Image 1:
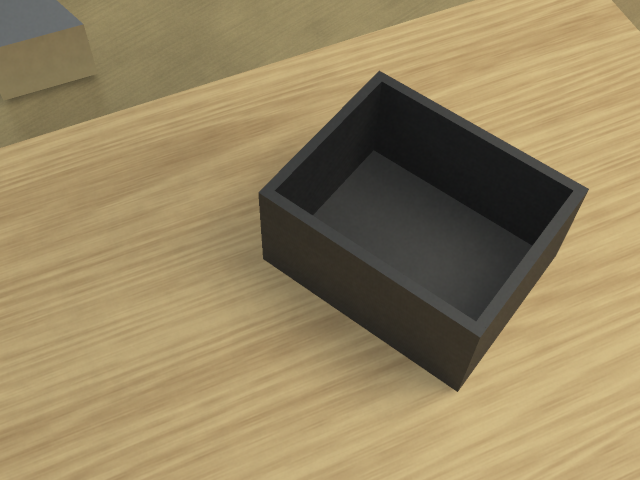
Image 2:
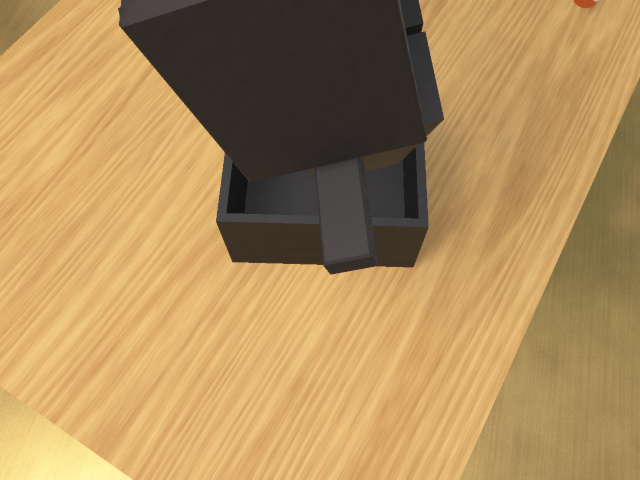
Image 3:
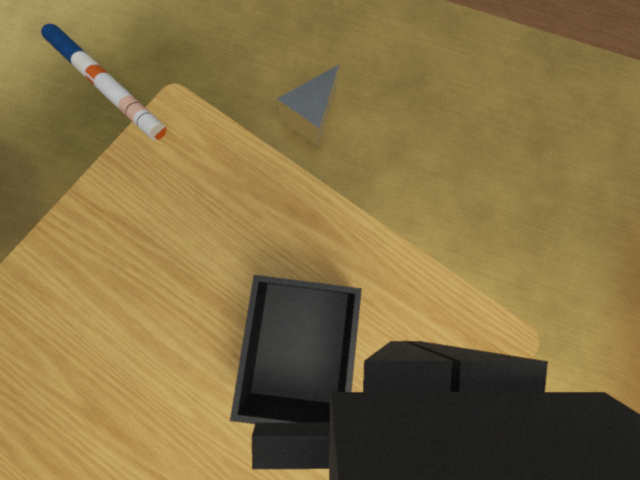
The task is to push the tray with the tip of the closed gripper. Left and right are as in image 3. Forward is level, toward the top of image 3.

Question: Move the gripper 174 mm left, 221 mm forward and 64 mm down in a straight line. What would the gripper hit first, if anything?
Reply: Nothing
